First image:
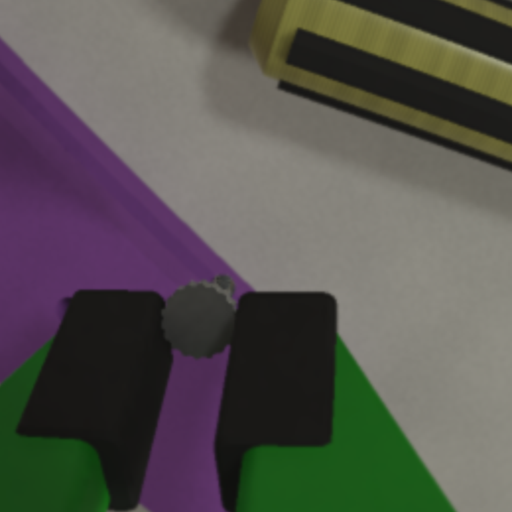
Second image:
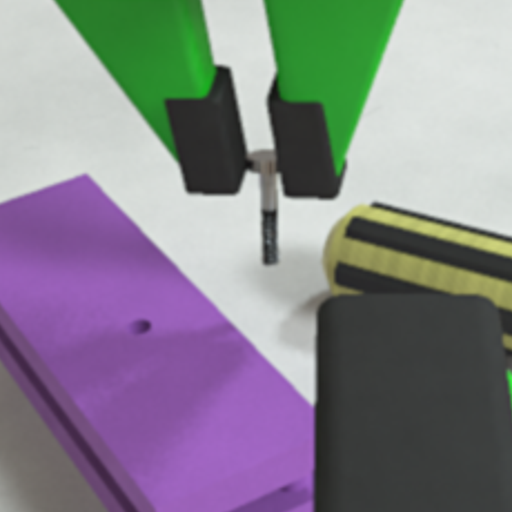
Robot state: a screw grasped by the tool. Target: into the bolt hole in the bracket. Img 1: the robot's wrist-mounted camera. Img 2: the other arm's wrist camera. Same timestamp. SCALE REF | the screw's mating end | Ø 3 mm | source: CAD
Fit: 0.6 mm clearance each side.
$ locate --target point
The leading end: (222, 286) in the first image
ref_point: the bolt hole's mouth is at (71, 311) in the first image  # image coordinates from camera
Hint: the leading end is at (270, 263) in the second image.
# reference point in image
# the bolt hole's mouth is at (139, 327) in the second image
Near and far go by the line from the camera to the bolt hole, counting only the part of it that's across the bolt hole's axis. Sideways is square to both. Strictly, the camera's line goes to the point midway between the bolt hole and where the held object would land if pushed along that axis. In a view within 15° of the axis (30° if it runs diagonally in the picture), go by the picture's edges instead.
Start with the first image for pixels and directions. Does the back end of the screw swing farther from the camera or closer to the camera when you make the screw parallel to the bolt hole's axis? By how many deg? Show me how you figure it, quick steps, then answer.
Leading end at (222, 286)
10 mm back along its center line: (211, 303)
If it were straight, that would be at (211, 326)
The difference has a component of 18.9 px closer to the camera
At about 8.67 px/mm, that's 18.9 / 8.67 = 2.2 mm
Its back end leans asin(2.2 / 10) = 13° that way, so its leading end points farther from the camera
Final answer: 13° farther
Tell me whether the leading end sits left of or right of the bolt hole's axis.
Right
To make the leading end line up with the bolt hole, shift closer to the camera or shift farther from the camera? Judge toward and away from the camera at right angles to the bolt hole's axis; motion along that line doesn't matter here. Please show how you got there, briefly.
The first image: leading end at (222, 286), bolt hole at (71, 311)
The second image: leading end at (270, 263), bolt hole at (139, 327)
Let g be the gap along the axis, d the offset away from the first image's camera, and s the offset to the right in the first image
s ≈ 15.2 mm
In the first image it looks -11.7 mm out along the axis: 0.52 g + 0.85 d - 0.11 s = -11.7
In the second image it looks 6.6 mm out along the axis: 0.82 g - 0.36 d - 0.45 s = 6.6
Solving: g = 8.8 mm, d = -17.2 mm
Final answer: Farther
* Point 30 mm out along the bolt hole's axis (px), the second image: (113, 173)
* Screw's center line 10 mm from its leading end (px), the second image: (269, 205)
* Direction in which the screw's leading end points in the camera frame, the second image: [0.01, 0.96, 0.29]
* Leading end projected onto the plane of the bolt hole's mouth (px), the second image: (275, 307)
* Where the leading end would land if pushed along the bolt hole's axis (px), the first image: (231, 256)
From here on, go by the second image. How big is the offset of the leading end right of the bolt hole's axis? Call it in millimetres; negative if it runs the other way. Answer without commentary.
23.0
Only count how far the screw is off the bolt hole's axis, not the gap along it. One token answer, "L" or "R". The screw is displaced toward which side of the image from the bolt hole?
R
